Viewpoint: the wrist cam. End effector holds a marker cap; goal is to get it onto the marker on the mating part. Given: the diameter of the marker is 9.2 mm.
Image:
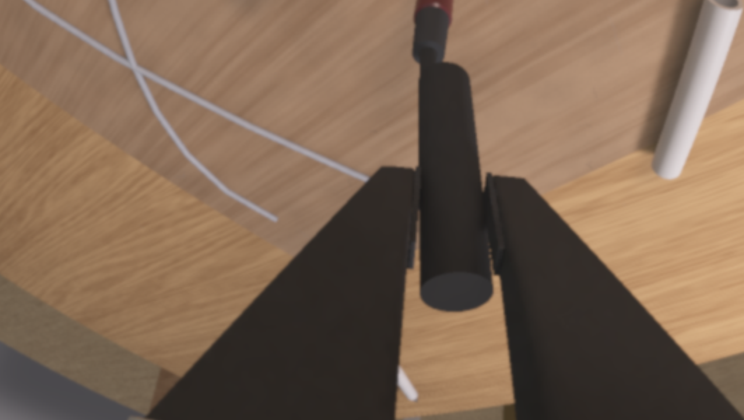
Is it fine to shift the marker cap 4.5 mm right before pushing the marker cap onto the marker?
Not yet. That move goes the wrong way. Tilt the marker cap's rear end 5 degrees left and 5 degrees away from the camera, pivoting on its leading end. Move the marker cap 4.5 mm left. Then slide it straight on.

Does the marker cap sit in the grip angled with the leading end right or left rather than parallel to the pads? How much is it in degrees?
Left, 4 degrees

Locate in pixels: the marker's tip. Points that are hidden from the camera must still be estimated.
(425, 79)

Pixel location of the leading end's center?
(444, 82)

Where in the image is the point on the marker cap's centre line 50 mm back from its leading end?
(454, 255)

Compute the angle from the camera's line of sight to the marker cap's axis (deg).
37 degrees

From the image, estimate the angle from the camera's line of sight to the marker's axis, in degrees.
41 degrees

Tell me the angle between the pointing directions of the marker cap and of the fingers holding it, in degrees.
20 degrees

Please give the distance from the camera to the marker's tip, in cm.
13.9 cm

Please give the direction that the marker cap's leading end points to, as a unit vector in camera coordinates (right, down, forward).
[-0.03, -0.69, 0.72]

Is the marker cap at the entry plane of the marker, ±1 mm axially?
Yes

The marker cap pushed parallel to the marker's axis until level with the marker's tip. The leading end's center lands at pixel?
(444, 80)

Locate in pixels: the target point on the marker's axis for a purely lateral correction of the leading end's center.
(425, 81)
